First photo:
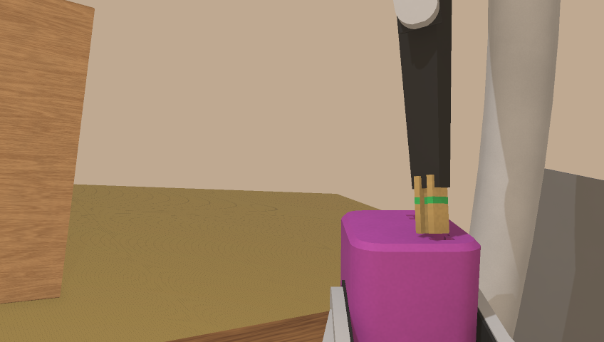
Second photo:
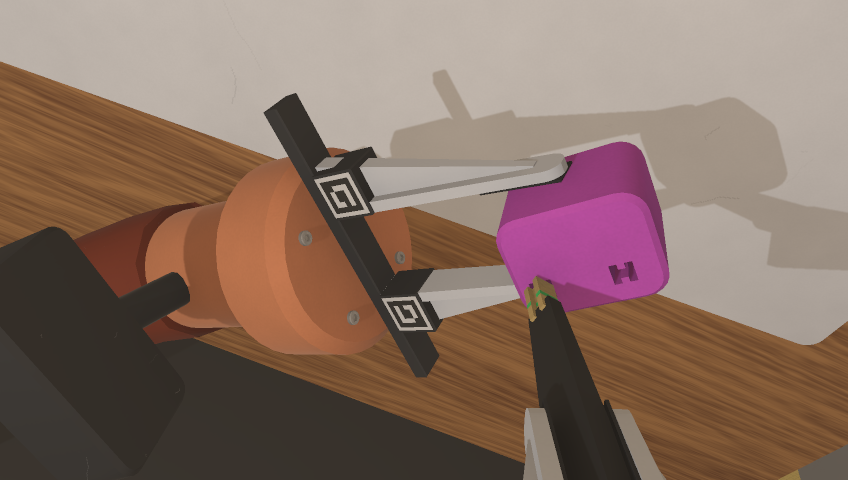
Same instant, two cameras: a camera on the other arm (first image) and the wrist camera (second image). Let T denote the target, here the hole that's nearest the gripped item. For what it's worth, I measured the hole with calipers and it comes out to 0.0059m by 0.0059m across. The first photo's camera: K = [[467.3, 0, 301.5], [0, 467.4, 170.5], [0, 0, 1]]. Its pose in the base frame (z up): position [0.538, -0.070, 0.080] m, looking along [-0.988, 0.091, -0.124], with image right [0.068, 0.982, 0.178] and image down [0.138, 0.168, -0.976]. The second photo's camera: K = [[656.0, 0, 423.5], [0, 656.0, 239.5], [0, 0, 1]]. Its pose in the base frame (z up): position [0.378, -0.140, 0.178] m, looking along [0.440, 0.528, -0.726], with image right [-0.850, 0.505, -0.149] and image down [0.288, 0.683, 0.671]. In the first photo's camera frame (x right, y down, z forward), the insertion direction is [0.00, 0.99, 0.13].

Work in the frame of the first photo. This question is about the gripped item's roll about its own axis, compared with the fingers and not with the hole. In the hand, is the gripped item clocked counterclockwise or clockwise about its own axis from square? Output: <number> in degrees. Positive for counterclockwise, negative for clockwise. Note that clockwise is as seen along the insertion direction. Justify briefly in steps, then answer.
Across its tip, its midline runs from (423, 233) to (441, 233)
Square in the fingers, that would run from (420, 233) to (444, 233)
So it's rolled about 30° clockwise
=> -30

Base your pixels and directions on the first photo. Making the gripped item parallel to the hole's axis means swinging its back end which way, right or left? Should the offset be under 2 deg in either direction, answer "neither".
right

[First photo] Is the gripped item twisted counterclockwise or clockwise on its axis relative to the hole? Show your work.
Across its tip, its midline runs from (423, 233) to (441, 233)
Matched to the hole, that would run from (429, 233) to (435, 233)
So it's rolled about 35° counterclockwise
=> counterclockwise

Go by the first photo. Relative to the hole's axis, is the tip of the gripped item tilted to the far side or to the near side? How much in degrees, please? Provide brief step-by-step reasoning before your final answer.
If it were straight, the gripped item would be seen about 75° from end-on
It's seen about 88° from end-on
Its back end leans 88 - 75 = 13° to the far side, so its tip points to the near side
=> 13 deg to the near side

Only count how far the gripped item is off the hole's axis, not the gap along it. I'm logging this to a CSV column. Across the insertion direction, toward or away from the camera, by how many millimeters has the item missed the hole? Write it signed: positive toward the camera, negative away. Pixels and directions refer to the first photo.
1.1

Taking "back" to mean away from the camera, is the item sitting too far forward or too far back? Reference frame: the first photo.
too far forward
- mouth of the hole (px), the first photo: (439, 236)
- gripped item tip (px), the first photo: (432, 233)
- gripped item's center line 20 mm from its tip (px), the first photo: (429, 151)
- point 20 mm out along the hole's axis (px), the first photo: (442, 154)
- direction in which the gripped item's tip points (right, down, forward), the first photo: [0.01, 0.99, -0.11]
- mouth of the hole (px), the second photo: (543, 290)
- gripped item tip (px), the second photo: (538, 287)
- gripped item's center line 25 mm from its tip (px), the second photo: (553, 345)
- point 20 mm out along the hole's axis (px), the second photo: (536, 340)
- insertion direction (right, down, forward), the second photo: [0.23, -0.54, 0.81]
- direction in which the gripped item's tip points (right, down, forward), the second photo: [0.02, -0.46, 0.89]
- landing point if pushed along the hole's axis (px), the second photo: (538, 285)
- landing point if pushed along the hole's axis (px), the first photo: (432, 237)
